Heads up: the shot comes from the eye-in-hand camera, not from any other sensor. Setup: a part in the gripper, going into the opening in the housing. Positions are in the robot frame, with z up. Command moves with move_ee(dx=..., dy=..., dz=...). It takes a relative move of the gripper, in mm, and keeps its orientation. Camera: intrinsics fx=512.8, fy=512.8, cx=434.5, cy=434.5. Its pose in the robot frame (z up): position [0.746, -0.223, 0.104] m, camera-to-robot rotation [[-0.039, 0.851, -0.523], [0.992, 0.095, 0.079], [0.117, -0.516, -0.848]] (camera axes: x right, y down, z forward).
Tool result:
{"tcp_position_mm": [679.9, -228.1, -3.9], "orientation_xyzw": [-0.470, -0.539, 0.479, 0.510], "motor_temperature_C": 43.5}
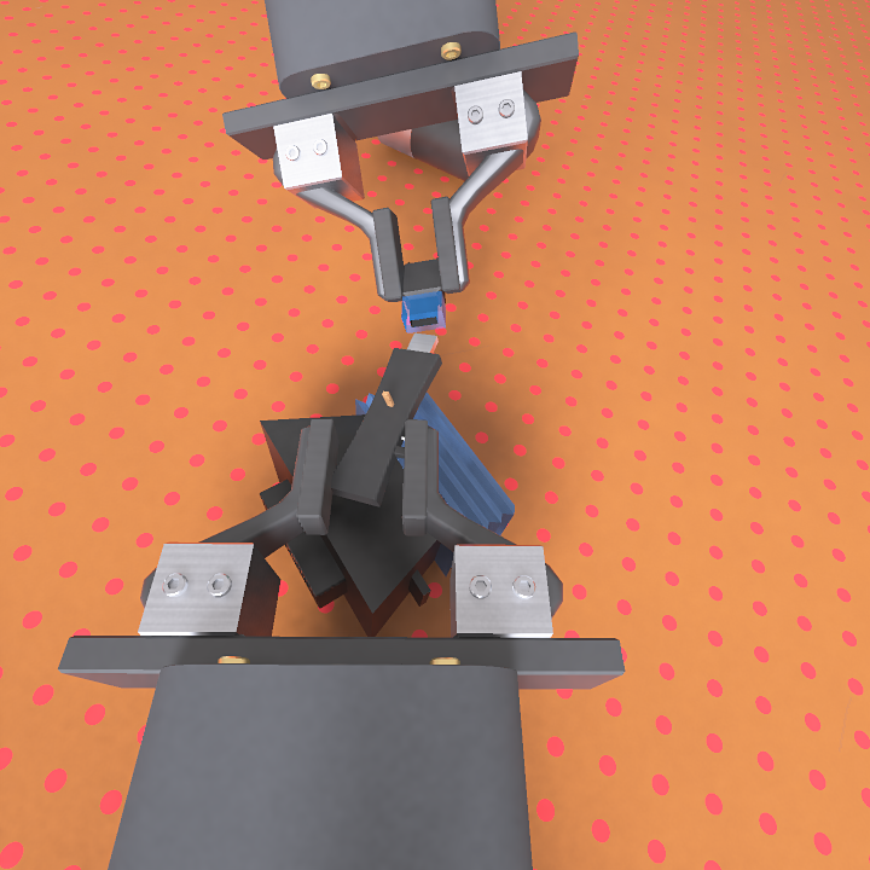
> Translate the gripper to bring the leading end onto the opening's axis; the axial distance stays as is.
move_ee(dx=0.1, dy=-0.7, dz=-2.4)
